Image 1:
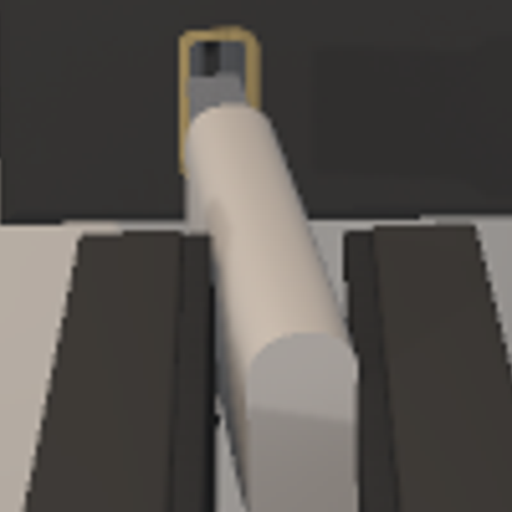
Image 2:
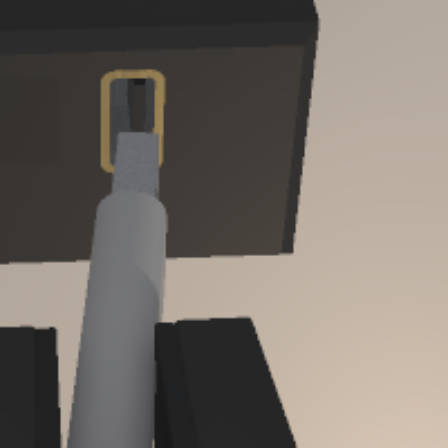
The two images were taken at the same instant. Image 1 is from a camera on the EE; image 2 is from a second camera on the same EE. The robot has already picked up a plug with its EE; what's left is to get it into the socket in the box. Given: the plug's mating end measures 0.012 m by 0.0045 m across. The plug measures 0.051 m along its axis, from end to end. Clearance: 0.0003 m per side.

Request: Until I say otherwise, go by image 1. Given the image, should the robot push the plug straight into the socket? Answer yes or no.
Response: No. Swing the plug's tail end 7.4 deg left, pivoting on its tip. Then guide it straight in.

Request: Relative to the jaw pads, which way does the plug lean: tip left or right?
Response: Left
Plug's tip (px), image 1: [214, 140]
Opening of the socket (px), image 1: [218, 106]
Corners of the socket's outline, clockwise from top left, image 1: [189, 41], [245, 40], [247, 172], [192, 172]
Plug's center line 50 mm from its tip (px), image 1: [300, 434]
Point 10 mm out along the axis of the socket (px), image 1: [216, 145]
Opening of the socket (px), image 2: [132, 122]
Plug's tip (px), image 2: [138, 174]
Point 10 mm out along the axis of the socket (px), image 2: [137, 177]
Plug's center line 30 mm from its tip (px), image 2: [119, 367]
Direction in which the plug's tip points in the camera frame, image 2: [0.09, -0.66, 0.74]
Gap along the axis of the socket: 9.3 mm
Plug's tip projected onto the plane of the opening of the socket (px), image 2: [133, 124]
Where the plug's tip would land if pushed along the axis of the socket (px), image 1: [217, 104]

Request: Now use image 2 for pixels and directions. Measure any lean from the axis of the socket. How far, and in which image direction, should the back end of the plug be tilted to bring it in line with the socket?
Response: 7.3° to the right

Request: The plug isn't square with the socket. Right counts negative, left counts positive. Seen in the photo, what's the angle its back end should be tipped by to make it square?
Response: -7.3°
